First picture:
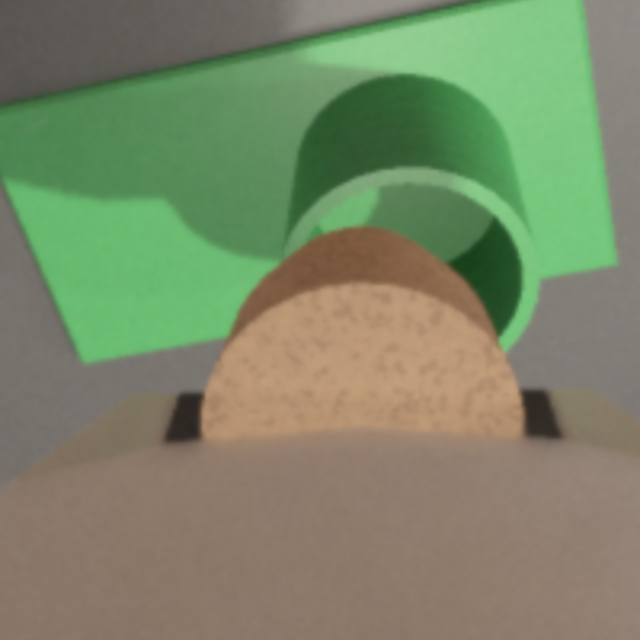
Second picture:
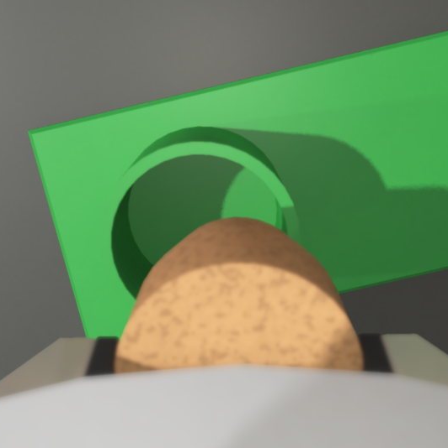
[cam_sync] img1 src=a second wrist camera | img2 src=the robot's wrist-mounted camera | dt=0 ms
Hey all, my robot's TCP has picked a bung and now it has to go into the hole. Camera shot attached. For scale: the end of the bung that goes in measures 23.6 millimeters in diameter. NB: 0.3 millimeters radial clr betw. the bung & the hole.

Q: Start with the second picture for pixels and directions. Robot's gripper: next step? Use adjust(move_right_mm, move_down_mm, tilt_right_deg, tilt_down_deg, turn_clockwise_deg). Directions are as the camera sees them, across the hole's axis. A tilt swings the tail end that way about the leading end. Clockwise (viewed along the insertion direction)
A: adjust(-5.0, -3.1, 1, -9, 0)

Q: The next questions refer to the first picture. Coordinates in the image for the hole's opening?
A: (409, 285)

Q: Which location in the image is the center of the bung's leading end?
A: (360, 312)

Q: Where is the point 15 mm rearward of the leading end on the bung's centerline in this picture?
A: (361, 384)

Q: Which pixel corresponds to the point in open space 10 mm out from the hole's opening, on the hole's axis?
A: (411, 338)

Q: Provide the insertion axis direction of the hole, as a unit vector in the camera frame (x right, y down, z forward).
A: [0.02, -0.50, 0.86]

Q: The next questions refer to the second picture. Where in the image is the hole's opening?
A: (199, 242)

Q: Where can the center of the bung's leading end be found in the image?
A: (237, 282)

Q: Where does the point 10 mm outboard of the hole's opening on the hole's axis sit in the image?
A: (197, 259)

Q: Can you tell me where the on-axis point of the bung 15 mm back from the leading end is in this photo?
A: (238, 339)

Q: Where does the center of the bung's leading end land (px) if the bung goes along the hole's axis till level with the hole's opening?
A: (236, 263)

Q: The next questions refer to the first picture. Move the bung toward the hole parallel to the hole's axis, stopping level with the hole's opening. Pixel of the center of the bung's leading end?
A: (362, 259)
